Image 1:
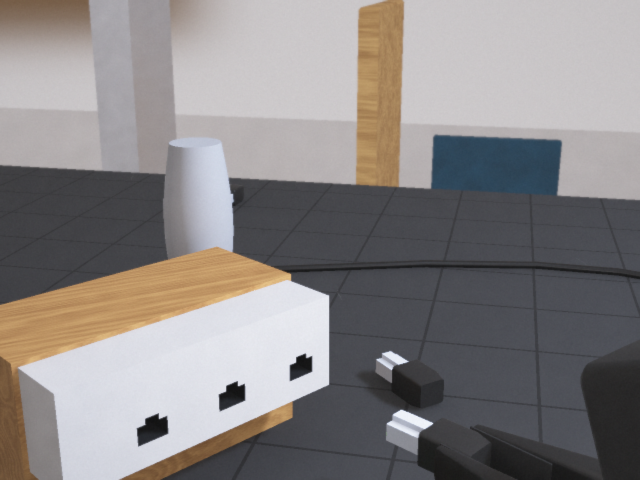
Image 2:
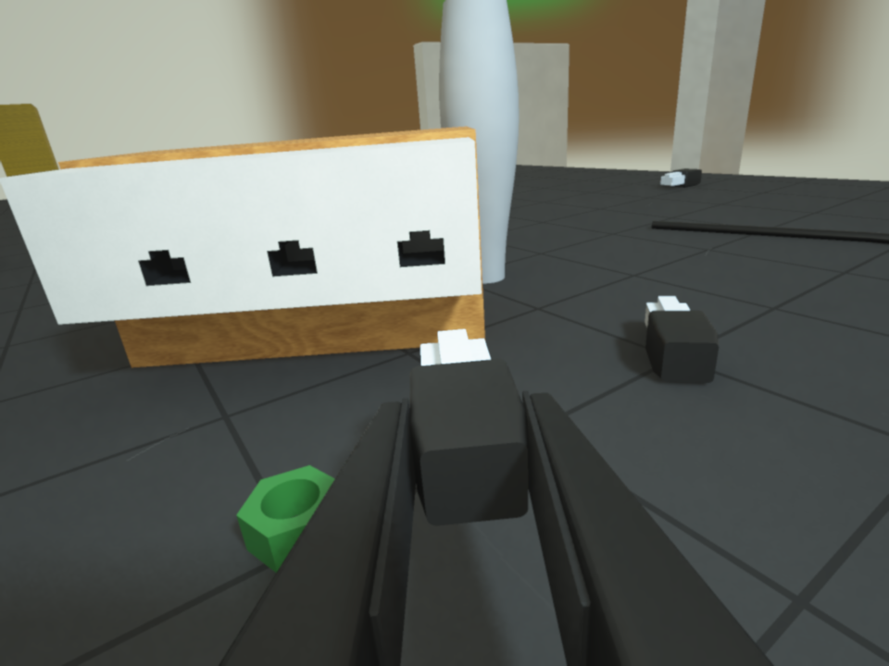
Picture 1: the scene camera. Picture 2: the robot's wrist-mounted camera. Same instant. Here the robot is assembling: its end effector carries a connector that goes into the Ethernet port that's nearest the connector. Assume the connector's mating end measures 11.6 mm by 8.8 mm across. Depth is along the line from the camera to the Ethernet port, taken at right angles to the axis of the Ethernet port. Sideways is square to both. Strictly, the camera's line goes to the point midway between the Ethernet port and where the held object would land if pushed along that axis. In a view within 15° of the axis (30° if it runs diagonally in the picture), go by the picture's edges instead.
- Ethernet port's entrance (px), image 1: x=301, y=368
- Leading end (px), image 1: x=396, y=425
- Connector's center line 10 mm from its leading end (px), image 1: x=418, y=435
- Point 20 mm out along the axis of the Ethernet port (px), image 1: x=337, y=386
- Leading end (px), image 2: x=453, y=357
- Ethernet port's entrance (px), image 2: x=421, y=252
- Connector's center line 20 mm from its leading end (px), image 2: x=463, y=415
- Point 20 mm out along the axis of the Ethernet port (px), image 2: x=418, y=275
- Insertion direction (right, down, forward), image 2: [-0.01, -0.39, 0.92]
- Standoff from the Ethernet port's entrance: 43.1 mm
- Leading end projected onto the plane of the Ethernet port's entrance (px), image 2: x=449, y=285
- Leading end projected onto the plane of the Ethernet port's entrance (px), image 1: x=313, y=384
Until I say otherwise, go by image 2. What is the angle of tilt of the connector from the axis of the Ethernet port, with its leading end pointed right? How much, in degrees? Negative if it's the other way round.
-2.9
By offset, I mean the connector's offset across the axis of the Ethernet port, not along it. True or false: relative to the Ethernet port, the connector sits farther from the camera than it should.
True
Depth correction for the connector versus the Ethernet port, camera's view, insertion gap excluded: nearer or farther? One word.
nearer
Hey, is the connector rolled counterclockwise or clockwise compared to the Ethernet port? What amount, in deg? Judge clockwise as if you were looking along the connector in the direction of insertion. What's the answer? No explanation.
0.0°
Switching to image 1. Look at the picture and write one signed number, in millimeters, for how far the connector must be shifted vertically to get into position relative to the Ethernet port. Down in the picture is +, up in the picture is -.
-3.6 mm
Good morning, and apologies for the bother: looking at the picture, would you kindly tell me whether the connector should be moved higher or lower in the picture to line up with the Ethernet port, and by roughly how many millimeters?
Higher, by 3.6 mm
